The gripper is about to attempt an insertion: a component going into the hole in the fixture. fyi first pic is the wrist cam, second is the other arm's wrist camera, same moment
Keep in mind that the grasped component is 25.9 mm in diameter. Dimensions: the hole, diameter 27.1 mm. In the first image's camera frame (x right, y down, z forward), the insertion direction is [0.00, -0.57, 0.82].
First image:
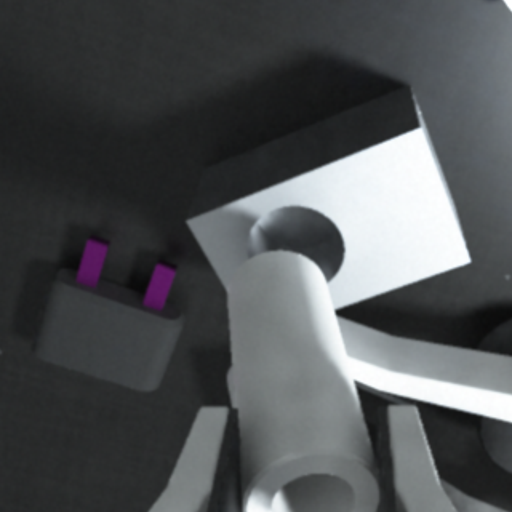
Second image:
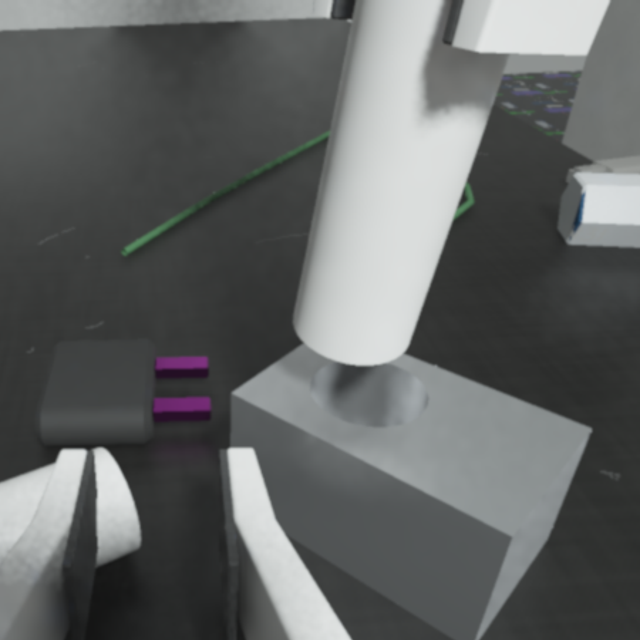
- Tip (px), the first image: (277,294)
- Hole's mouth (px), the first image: (296,250)
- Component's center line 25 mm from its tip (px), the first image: (287,349)
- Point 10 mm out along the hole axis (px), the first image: (294,269)
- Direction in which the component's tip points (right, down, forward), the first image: [-0.15, -0.55, 0.82]
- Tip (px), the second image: (350,326)
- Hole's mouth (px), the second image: (368,390)
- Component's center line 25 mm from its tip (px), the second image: (377,228)
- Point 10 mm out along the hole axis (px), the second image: (374,355)
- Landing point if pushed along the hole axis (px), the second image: (343,385)
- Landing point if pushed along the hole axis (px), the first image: (281,263)
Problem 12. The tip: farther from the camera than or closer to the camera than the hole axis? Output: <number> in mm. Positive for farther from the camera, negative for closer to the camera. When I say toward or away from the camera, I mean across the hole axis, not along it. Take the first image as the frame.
4.6
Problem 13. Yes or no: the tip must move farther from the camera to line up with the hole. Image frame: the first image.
No
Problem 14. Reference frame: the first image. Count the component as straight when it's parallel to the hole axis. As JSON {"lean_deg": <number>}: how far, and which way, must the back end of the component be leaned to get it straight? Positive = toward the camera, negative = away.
{"lean_deg": -2}
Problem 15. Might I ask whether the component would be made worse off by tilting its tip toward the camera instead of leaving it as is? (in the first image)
No
